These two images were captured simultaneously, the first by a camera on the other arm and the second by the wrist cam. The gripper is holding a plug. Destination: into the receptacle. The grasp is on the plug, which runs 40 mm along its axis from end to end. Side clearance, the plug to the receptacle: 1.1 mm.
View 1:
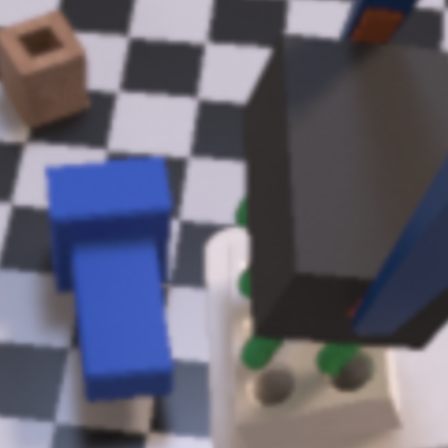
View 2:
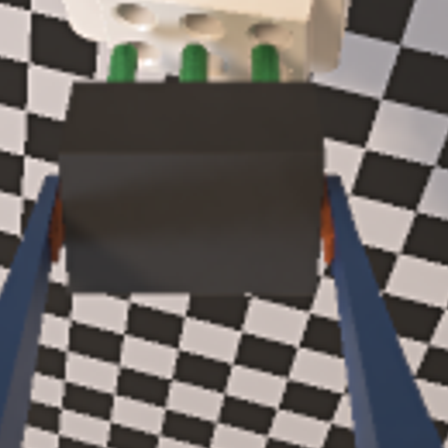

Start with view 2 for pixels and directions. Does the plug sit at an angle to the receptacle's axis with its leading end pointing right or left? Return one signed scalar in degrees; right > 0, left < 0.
-6
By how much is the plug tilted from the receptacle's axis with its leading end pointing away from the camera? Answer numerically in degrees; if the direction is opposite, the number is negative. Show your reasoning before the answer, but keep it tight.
If it were straight, the plug would be seen about 61° from end-on
It's seen about 30° from end-on
Its rear end leans 61 - 30 = 31° closer to the camera, so its leading end points farther from the camera
Answer: 31
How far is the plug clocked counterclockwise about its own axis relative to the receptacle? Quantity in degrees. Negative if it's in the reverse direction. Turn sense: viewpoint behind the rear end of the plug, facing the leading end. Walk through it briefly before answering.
Across its leading end, its midline runs from (116, 85) to (273, 85)
Matched to the receptacle, that would run from (116, 85) to (273, 85)
So it's rolled about 0°
Answer: 0
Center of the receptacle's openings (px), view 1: (305, 316)
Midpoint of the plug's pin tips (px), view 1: (288, 289)
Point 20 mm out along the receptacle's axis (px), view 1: (276, 239)
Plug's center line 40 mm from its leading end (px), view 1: (377, 158)
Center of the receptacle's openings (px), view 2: (204, 45)
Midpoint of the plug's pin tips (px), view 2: (194, 85)
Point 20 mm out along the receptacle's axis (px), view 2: (179, 144)
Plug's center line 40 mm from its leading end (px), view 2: (192, 225)
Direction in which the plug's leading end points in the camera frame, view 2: [0.00, -0.46, 0.89]
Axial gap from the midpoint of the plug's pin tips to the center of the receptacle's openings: 7.7 mm
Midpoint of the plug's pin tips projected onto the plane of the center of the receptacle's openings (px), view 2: (203, 48)
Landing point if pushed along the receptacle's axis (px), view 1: (299, 317)
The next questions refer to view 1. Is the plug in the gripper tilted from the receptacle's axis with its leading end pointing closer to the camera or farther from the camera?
Farther
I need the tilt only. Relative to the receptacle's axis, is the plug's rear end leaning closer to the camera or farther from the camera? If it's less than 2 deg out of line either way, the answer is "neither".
Closer
